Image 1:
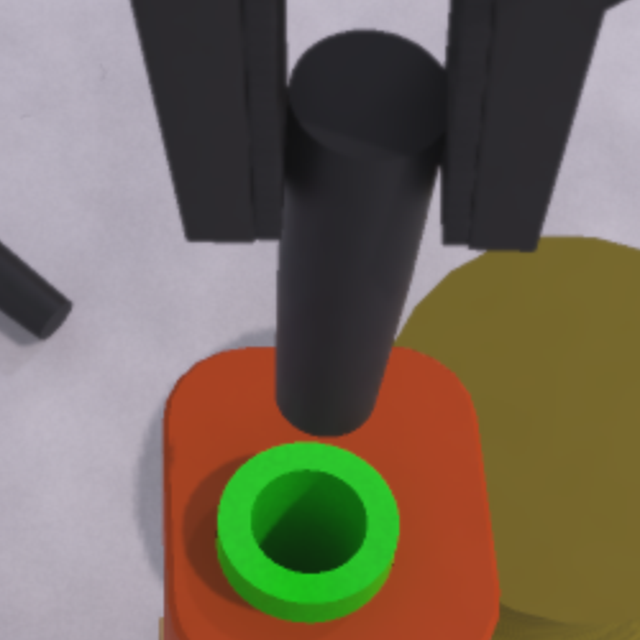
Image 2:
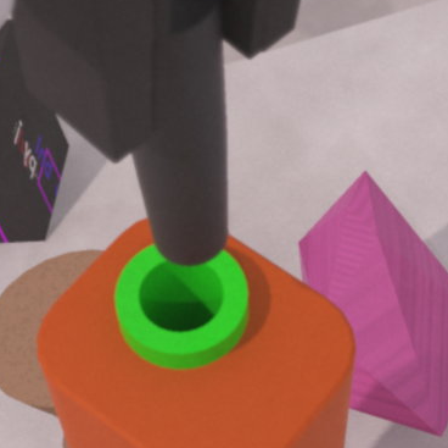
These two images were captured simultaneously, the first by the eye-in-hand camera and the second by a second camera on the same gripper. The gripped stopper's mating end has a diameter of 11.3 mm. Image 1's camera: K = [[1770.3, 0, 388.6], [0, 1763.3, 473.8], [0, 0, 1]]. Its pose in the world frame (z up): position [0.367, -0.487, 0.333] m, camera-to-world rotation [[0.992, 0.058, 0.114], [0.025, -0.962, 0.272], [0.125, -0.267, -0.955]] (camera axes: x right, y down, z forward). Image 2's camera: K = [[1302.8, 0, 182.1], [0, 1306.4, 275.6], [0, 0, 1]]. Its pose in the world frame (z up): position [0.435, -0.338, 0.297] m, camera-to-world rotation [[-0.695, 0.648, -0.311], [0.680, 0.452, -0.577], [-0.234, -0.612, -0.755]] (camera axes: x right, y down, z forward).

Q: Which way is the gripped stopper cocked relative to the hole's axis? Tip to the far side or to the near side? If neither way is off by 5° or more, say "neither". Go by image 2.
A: neither

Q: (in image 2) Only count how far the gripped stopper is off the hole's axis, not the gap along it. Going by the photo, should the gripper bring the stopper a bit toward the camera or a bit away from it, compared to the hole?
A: A bit away from the camera, 3 mm.

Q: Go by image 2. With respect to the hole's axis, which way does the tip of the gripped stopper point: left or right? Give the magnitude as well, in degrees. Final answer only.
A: Right, 1°
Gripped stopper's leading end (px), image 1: (325, 392)
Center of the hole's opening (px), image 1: (309, 520)
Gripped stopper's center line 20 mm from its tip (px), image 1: (343, 274)
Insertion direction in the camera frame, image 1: [-0.11, 0.48, 0.87]
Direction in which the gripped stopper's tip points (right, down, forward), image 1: [-0.11, 0.46, 0.88]
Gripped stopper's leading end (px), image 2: (190, 234)
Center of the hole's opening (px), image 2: (181, 294)
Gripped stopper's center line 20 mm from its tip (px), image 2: (177, 137)
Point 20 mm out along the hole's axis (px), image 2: (171, 216)
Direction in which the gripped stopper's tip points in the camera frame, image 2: [0.08, 0.52, 0.85]
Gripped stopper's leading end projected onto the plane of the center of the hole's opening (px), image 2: (198, 309)
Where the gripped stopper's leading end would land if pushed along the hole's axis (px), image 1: (311, 491)
